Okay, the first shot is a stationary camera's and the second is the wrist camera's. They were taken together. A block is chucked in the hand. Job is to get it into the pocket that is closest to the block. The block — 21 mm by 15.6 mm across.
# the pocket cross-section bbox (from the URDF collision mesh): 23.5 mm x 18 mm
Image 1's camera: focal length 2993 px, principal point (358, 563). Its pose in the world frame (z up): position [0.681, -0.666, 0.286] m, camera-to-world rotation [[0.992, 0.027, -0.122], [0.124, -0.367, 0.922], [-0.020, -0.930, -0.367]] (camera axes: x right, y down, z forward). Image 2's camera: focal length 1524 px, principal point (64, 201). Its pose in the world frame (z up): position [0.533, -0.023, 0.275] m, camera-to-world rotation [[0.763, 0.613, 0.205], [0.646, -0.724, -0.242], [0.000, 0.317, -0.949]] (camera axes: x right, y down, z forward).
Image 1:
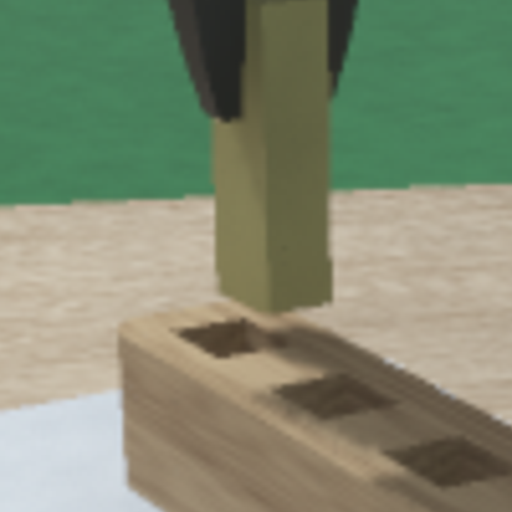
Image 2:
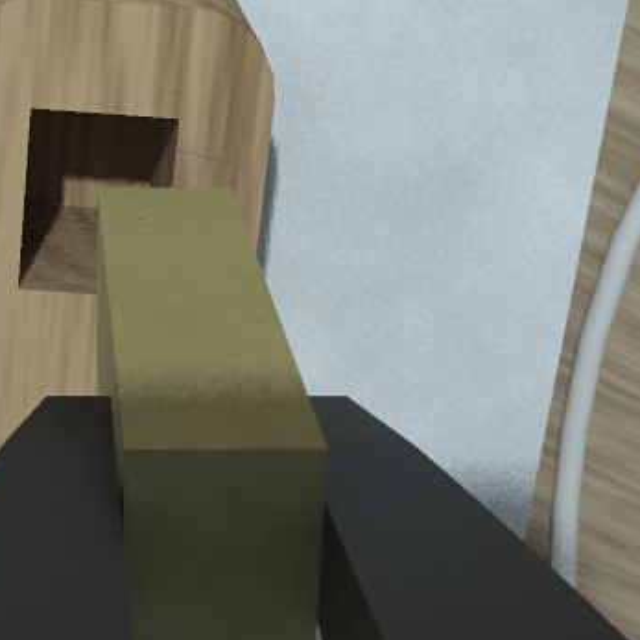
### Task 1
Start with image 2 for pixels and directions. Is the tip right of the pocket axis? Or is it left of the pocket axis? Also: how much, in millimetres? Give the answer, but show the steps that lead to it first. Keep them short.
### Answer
Tip at (162, 272), pocket at (97, 205)
Gap along the axis ≈ 8.7 mm
Pushed straight in, it lands at (158, 247)
Its miss has a component of 56.0 px right
Scale that way ≈ 8.08 px/mm
Offset = 56.0 / 8.08 = 6.9 mm
Answer: right, 6.9 mm

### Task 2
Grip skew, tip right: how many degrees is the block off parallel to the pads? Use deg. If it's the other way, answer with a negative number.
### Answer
-1

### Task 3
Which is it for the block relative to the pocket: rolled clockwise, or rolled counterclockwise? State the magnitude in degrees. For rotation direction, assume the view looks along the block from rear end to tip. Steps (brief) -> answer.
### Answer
Across its tip, its midline runs from (97, 272) to (228, 271)
Matched to the pocket, that would run from (97, 267) to (227, 276)
So it's rolled about 4° counterclockwise
Answer: counterclockwise, 4 deg

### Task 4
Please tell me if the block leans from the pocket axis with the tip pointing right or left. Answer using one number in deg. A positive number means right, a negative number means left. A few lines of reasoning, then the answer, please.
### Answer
Tip at (162, 272)
50 mm back along its center line: (203, 478)
If it were straight, that would be at (197, 477)
The difference has a component of 6.3 px right
At about 11.4 px/mm, that's 6.3 / 11.4 = 0.6 mm
Its rear end leans asin(0.6 / 50) = 1° that way, so its tip points left
Answer: -1

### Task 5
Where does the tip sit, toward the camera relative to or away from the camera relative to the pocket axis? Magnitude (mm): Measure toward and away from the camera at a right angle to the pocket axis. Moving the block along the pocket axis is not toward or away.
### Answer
away, 6.3 mm

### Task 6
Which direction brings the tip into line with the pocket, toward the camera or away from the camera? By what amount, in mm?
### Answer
toward, 6.3 mm

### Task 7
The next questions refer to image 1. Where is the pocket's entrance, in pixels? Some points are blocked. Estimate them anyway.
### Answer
(231, 338)

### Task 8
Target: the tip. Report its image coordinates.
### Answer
(274, 298)

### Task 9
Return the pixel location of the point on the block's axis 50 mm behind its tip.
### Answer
(269, 63)

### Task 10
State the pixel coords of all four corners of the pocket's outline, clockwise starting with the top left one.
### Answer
(169, 331), (244, 317), (294, 345), (217, 359)

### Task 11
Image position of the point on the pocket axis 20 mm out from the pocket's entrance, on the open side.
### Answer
(227, 246)

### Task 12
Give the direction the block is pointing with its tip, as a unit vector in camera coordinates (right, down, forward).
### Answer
[0.01, 0.93, 0.36]

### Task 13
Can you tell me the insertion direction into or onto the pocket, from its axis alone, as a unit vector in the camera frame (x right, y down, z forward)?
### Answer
[0.02, 0.93, 0.37]

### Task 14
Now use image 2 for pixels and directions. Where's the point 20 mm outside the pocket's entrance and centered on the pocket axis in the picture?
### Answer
(100, 263)

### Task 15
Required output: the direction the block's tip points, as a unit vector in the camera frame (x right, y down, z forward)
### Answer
[-0.01, -0.32, 0.95]

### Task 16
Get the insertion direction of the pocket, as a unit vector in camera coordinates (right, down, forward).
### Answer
[0.00, -0.32, 0.95]

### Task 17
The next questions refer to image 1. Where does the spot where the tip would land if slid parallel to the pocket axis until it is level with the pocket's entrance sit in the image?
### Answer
(275, 337)
